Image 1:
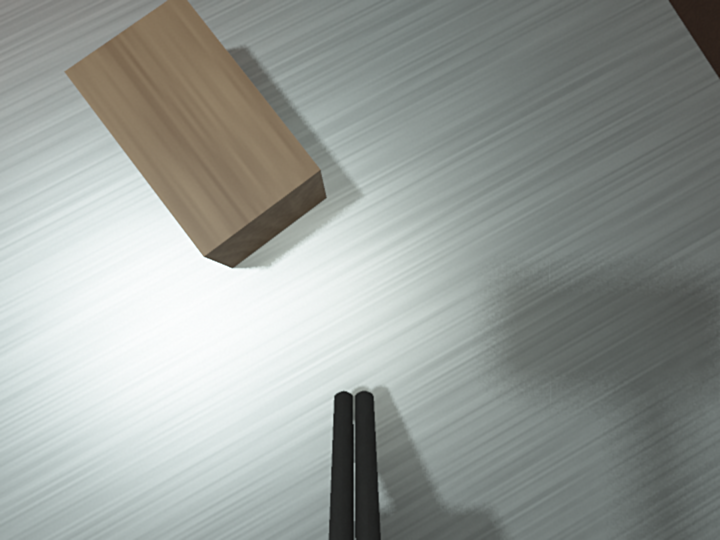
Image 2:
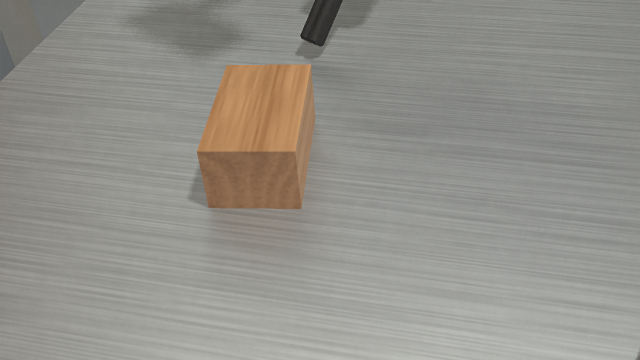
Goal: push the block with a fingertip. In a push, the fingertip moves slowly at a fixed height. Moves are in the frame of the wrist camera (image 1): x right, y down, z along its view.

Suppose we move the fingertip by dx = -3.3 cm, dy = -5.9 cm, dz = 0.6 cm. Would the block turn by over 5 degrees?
No

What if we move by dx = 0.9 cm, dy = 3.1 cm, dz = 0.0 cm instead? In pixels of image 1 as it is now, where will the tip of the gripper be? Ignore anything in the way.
(387, 509)

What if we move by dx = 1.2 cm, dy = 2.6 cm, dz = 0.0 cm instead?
(396, 493)

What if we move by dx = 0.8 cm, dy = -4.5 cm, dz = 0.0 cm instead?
(382, 238)
